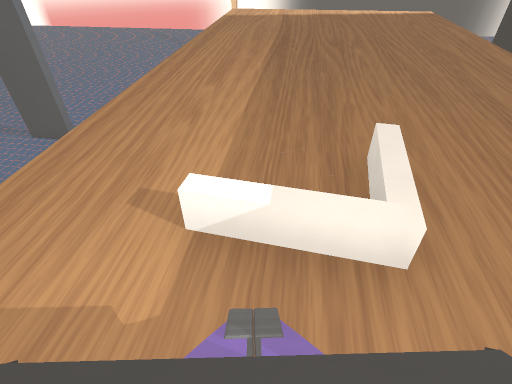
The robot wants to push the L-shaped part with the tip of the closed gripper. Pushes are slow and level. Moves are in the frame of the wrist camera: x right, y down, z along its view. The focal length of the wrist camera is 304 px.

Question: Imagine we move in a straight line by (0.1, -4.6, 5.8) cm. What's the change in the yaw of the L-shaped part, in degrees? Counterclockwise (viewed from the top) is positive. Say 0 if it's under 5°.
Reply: -16

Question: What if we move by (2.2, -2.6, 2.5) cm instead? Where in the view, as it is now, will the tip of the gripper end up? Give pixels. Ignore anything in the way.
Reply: (299, 244)
